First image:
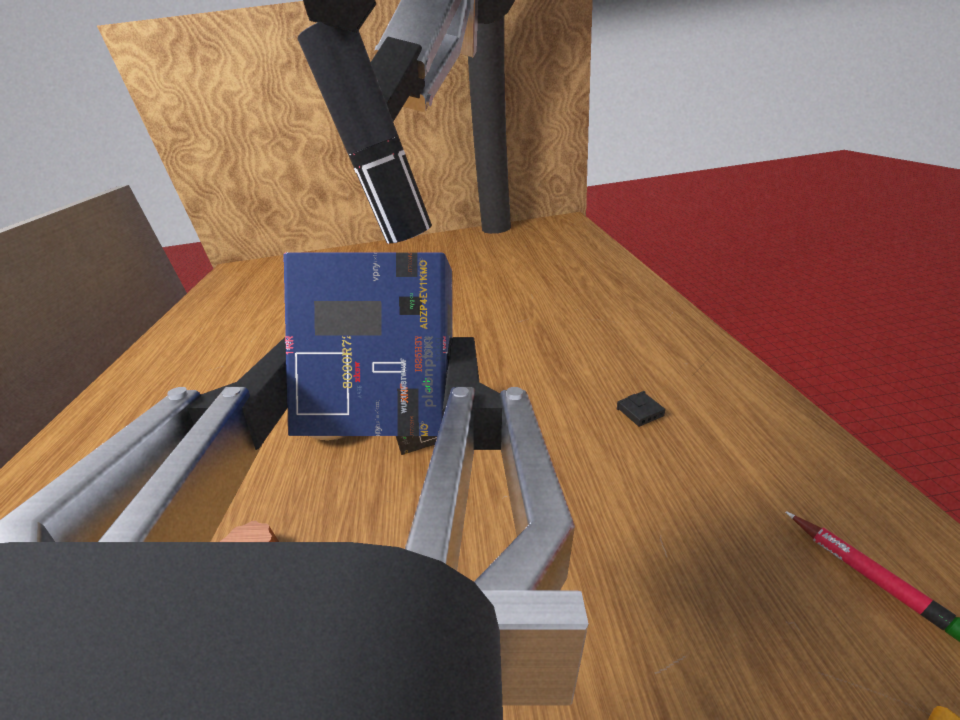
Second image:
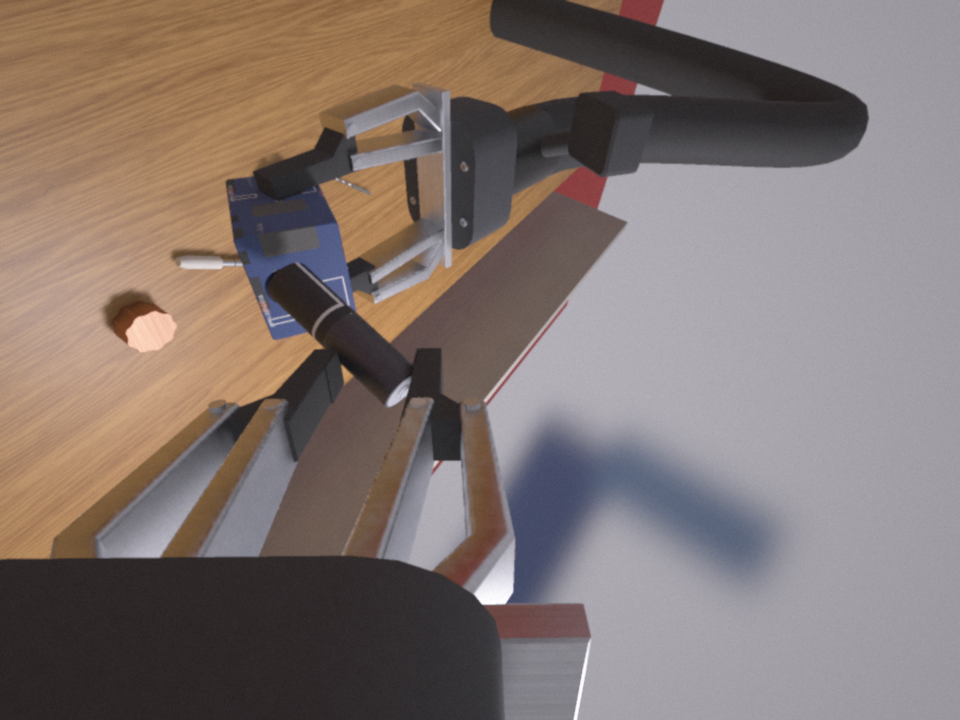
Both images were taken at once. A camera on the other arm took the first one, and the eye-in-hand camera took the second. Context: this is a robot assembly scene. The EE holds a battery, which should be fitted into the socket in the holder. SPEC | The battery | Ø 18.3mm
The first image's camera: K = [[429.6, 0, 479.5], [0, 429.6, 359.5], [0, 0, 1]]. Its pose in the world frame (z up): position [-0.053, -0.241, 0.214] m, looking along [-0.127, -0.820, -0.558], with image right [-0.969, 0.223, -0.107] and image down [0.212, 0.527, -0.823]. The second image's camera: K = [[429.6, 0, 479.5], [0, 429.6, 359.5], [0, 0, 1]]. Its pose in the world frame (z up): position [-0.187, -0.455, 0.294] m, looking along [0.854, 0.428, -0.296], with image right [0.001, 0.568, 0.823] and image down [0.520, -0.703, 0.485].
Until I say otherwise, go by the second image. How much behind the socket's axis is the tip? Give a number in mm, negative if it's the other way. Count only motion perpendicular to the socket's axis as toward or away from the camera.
-10
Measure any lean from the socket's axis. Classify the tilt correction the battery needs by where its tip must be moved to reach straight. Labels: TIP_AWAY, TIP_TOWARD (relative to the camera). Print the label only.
TIP_AWAY
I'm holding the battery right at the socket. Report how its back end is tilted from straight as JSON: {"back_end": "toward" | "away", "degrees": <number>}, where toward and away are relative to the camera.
{"back_end": "away", "degrees": 19}
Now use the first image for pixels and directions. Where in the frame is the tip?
(409, 234)
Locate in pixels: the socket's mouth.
(383, 265)
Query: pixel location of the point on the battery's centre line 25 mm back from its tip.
(381, 165)
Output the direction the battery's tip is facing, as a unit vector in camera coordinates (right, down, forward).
[0.31, 0.82, 0.47]
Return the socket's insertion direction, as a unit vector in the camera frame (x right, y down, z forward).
[0.00, 1.00, 0.05]
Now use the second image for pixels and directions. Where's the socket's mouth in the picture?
(288, 287)
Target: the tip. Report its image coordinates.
(288, 280)
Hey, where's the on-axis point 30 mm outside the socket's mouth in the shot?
(300, 328)
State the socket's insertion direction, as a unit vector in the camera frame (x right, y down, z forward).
[-0.43, -0.65, 0.63]
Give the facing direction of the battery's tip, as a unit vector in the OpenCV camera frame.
[-0.74, -0.65, 0.18]
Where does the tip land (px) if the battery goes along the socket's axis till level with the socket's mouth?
(284, 266)
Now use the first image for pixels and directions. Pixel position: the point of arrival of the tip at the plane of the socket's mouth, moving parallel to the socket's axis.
(409, 265)
